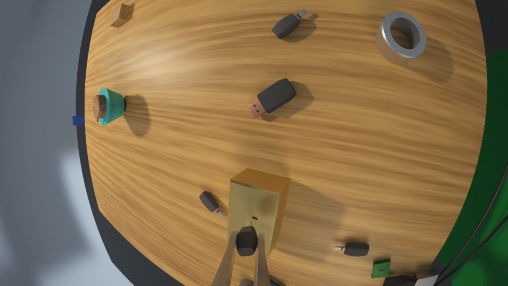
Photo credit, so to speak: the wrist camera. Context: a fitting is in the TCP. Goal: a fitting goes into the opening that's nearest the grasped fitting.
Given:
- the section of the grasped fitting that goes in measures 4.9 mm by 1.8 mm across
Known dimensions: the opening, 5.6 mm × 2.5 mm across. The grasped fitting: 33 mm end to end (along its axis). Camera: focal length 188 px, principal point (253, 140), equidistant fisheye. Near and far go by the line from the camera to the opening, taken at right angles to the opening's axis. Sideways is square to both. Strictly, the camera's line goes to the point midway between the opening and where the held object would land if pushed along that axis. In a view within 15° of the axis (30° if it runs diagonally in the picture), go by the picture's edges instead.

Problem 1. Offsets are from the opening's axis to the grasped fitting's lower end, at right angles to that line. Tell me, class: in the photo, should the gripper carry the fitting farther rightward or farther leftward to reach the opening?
It should carry it farther rightward.

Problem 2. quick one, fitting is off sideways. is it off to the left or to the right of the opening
to the left

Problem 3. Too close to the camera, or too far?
Too far.

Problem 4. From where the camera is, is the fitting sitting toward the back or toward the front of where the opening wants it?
back

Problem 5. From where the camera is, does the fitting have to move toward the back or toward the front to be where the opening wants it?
front

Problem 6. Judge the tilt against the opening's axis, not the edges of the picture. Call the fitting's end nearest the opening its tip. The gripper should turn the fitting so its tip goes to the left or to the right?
So the tip goes to the right.
